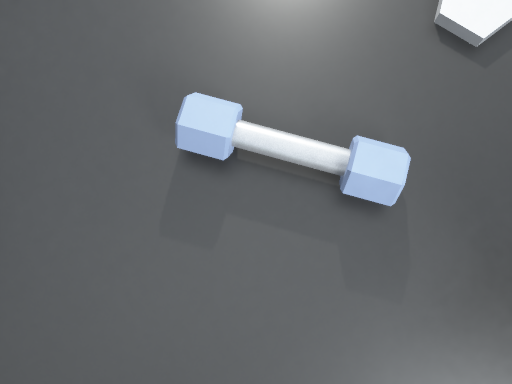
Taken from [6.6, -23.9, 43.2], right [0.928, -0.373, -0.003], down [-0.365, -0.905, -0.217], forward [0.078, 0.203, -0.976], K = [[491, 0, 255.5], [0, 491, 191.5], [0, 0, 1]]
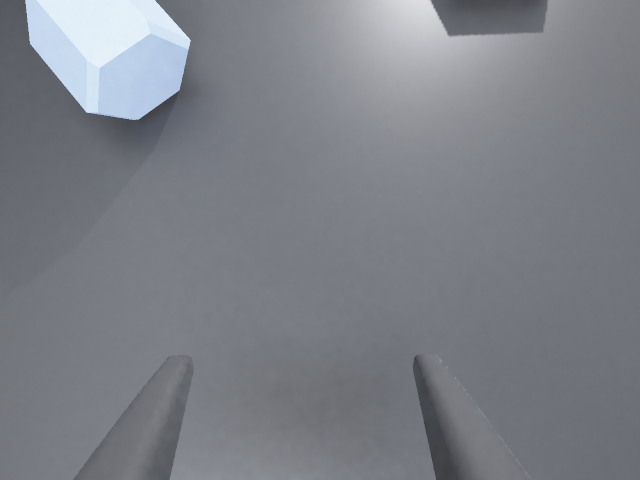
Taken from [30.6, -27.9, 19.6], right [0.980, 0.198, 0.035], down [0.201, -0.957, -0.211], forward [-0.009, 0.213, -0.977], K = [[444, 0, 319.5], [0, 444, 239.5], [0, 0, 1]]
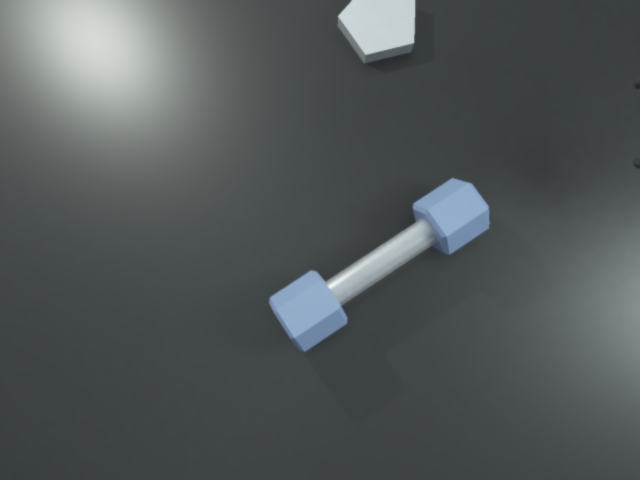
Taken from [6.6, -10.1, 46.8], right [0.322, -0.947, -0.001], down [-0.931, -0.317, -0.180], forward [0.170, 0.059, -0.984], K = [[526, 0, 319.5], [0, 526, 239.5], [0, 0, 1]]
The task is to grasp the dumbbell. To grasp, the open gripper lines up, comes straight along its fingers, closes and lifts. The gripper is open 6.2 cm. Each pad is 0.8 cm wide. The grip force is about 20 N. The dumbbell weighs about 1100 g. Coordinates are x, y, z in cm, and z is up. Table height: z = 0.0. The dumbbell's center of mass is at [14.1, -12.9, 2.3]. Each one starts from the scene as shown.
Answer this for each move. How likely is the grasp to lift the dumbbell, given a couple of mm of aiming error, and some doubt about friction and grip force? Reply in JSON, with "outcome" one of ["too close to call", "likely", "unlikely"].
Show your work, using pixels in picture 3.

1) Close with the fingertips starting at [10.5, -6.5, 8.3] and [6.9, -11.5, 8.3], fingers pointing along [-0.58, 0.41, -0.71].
Open fingertips: [291, 269] and [341, 339]
Their height above the table: 8.3 cm
Way in: clear.
Between the pads: nothing. They close 6.5 cm to the side of it.
Answer: {"outcome": "unlikely"}

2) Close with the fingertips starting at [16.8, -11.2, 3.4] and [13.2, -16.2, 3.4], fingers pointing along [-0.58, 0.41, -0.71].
Open fingertips: [371, 223] and [416, 283]
Their height above the table: 3.4 cm
Way in: clear.
The fingers overlap it by 0.6 cm from their tips.
They meet a corner or a slope.
That's too steep for friction to hold.
Answer: {"outcome": "unlikely"}

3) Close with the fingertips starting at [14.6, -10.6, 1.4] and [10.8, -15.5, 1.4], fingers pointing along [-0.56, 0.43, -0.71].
Open fingertips: [355, 249] and [396, 309]
Their height above the table: 1.4 cm
Way in: clear.
The fingers overlap it by 3.4 cm from their tips.
Width at the pads: 2.4 cm
Once gripped, the pads press on it head-on.
Weight: about 1100 g
Center of mass: [380, 262]
The pads can hold that.
Answer: {"outcome": "likely"}

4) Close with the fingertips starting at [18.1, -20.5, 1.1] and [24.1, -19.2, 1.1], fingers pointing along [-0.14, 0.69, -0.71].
Open fingertips: [474, 249] and [479, 181]
Their height above the table: 1.1 cm
Way in: clear.
The fingers overlap it by 1.4 cm from their tips.
They meet a corner or a slope.
That's too steep for friction to hold.
Answer: {"outcome": "unlikely"}

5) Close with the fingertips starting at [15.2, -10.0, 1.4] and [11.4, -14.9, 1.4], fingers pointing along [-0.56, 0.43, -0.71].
Open fingertips: [351, 241] and [392, 301]
Their height above the table: 1.4 cm
Way in: clear.
The fingers overlap it by 3.3 cm from their tips.
Width at the pads: 2.3 cm
Once gripped, the pads press on it head-on.
Weight: about 1100 g
Center of mass: [380, 262]
The pads can hold that.
Answer: {"outcome": "likely"}

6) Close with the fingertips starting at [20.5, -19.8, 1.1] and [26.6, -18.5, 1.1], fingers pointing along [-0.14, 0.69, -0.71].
Open fingertips: [474, 221] and [479, 155]
Their height above the table: 1.1 cm
Way in: a finger hits the dumbbell at [488, 222].
Answer: {"outcome": "unlikely"}

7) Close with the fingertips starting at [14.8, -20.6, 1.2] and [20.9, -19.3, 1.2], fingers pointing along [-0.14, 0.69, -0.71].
Open fingertips: [465, 284] and [471, 215]
Their height above the table: 1.2 cm
Way in: a finger hits the dumbbell at [480, 213].
Answer: {"outcome": "unlikely"}

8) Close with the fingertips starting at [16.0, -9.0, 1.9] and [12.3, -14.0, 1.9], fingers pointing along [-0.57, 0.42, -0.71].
Open fingertips: [344, 228] and [386, 286]
Their height above the table: 1.9 cm
Way in: clear.
The fingers overlap it by 2.7 cm from their tips.
Width at the pads: 2.3 cm
Once gripped, the pads press on it head-on.
Weight: about 1100 g
Center of mass: [380, 262]
The pads can hold that.
Answer: {"outcome": "likely"}
